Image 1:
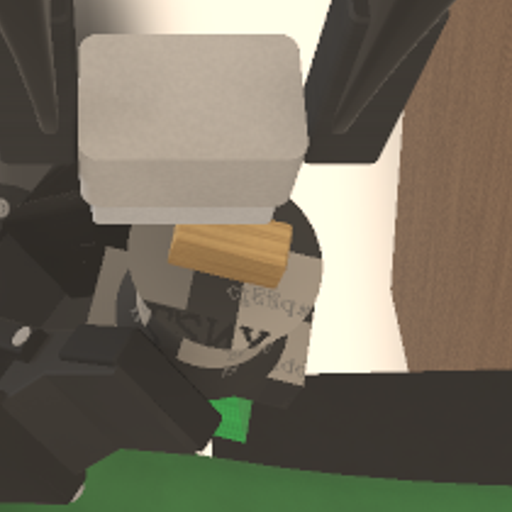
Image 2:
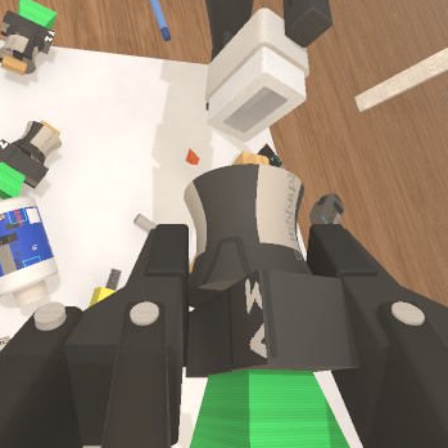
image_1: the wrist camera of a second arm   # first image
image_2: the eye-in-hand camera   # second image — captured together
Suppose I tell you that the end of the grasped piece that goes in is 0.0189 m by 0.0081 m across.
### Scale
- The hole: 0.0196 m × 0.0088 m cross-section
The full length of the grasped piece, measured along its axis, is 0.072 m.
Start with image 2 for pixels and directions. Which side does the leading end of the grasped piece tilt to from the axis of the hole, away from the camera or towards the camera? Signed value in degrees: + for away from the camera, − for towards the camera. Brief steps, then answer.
If it were straight, the grasped piece would be seen about 58° from end-on
It's seen about 57° from end-on
Its back end leans 58 - 57 = 1° towards the camera, so its leading end points away from the camera
Final answer: 1
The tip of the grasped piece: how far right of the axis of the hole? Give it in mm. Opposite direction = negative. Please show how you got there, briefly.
Leading end at (241, 170), hole at (253, 111)
Gap along the axis ≈ 14.6 mm
Pushed straight in, it lands at (242, 131)
Its miss has a component of 11.0 px left
Scale that way ≈ 3.28 px/mm
Offset = 11.0 / 3.28 = 3.4 mm
Final answer: -3.4
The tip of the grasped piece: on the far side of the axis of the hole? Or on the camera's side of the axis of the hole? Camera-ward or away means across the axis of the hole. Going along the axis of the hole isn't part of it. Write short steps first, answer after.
Image 2: leading end at (241, 170), hole at (253, 111)
Image 1: leading end at (234, 232), hole at (180, 175)
Let g be the gap along the axis, d the offset away from image 2's camera, and s the offset to the right in image 2
s ≈ -3.3 mm
In image 2 it looks 17.2 mm out along the axis: 0.75 g + 0.66 d + 0.01 s = 17.2
In image 1 it looks 10.0 mm across the axis (right is positive): 0.86 d - 0.51 s = 10.0
Solving: g = 14.5 mm, d = 9.7 mm
Final answer: far side
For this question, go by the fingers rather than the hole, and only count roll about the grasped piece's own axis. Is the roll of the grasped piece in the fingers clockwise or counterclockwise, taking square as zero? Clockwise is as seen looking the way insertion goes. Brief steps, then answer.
Across its leading end, its midline runs from (229, 168) to (252, 173)
Square in the fingers, that would run from (228, 170) to (254, 170)
So it's rolled about 20° clockwise
Final answer: clockwise
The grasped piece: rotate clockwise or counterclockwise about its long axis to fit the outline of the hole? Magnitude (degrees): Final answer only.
clockwise, 13°
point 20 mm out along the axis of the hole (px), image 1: (173, 225)
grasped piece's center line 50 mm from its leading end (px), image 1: (192, 338)
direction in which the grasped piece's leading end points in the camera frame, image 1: [0.07, -0.52, -0.85]
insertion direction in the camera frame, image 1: [0.00, -0.47, -0.88]
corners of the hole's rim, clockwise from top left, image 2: (222, 122), (265, 85), (288, 100), (244, 133)
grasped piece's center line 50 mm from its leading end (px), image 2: (255, 363)
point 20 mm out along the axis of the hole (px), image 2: (253, 169)
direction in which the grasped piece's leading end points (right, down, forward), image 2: [0.00, -0.83, 0.56]
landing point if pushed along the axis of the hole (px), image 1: (244, 196)
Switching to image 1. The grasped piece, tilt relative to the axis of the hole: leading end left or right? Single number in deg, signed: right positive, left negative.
3
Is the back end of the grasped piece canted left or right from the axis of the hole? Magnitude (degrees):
left, 3°
